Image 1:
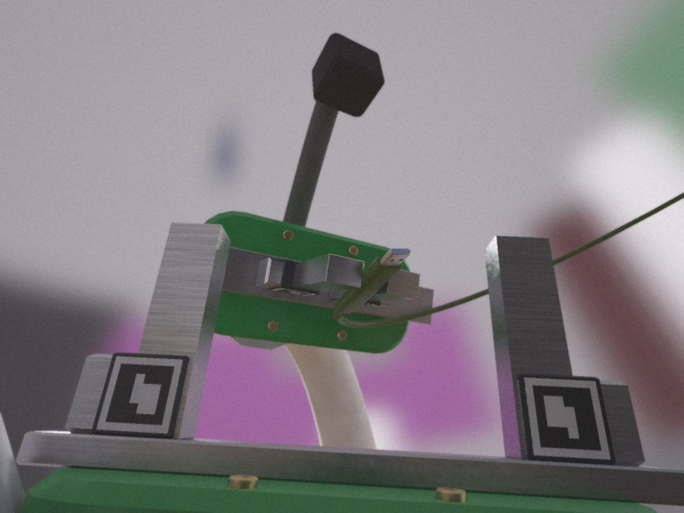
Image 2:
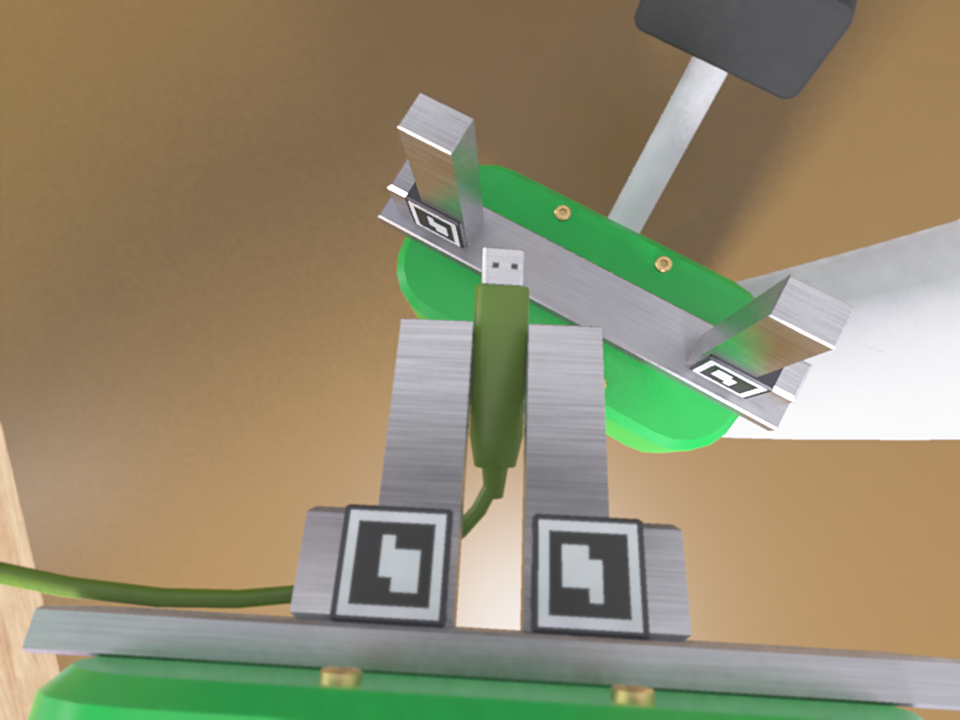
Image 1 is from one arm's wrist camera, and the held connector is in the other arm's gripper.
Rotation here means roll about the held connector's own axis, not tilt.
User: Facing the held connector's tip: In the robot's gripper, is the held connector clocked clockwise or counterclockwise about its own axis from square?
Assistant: counterclockwise
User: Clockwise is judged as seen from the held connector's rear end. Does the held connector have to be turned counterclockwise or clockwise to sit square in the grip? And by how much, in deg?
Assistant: 15° counterclockwise
